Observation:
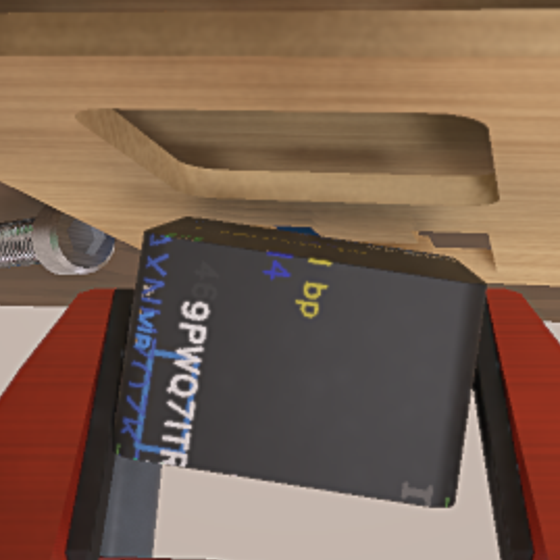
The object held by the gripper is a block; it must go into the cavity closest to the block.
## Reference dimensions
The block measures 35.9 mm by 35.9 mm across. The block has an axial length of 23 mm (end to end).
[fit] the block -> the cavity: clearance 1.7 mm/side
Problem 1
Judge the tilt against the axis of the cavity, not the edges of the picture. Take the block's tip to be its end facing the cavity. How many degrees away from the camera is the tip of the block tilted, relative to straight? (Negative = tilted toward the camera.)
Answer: -13°

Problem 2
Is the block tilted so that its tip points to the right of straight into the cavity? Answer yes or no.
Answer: yes

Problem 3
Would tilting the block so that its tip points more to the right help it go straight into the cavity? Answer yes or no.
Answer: no

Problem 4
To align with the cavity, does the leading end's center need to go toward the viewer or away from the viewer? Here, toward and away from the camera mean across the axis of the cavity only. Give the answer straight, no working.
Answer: Toward

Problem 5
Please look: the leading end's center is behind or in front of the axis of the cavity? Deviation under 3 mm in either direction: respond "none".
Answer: Behind

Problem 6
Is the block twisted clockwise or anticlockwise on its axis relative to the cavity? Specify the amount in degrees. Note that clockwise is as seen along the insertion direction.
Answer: 11° clockwise
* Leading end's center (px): [317, 245]
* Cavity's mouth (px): [306, 163]
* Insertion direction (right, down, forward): [0.07, -0.96, 0.25]
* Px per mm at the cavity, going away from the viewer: 2.2
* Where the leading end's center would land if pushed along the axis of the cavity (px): [321, 192]
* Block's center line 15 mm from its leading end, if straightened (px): [308, 376]
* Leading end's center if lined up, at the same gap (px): [302, 222]
